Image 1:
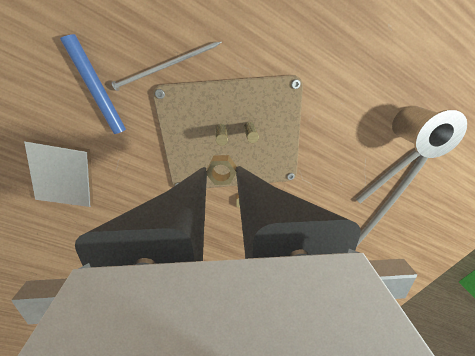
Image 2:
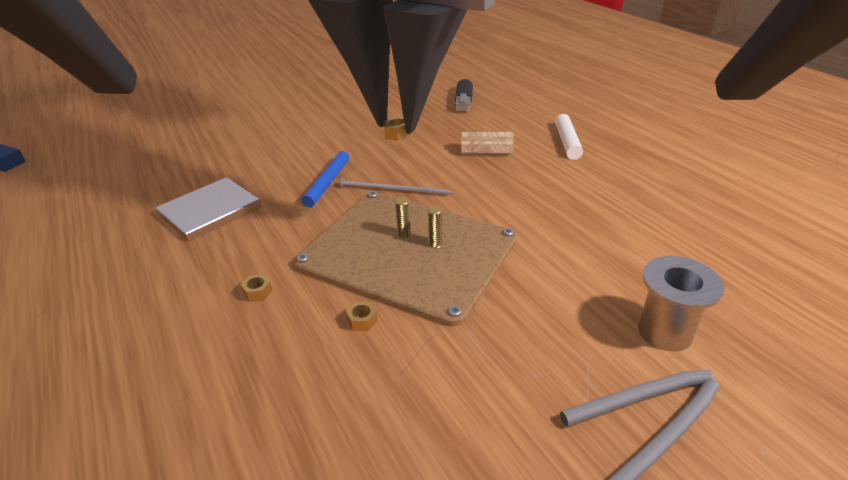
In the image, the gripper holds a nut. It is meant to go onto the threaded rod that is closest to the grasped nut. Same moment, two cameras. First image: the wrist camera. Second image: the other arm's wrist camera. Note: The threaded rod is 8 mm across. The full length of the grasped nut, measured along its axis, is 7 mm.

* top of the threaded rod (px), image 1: (221, 140)
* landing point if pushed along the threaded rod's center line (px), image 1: (221, 139)
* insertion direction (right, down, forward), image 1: [-0.07, -0.48, 0.87]
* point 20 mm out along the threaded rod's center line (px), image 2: (400, 168)
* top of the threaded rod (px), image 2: (402, 200)
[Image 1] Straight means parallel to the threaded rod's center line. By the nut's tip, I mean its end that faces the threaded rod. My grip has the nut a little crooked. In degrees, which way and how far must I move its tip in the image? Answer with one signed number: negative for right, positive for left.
6°
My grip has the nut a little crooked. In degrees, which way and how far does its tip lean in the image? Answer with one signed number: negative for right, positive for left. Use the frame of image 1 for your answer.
-6°
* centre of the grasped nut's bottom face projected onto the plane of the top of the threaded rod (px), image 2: (401, 199)
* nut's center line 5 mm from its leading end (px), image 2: (396, 125)
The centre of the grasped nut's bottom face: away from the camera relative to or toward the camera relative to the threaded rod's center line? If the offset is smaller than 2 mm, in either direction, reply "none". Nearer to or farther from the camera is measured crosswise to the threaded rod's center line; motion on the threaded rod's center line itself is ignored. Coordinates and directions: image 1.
none
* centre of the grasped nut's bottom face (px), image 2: (398, 134)
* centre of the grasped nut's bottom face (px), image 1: (222, 166)
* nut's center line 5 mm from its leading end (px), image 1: (221, 171)
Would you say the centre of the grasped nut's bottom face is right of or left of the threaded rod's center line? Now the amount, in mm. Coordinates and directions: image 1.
0.4 mm left
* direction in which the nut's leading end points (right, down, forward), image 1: [0.03, -0.48, 0.87]
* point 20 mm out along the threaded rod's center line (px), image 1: (222, 152)
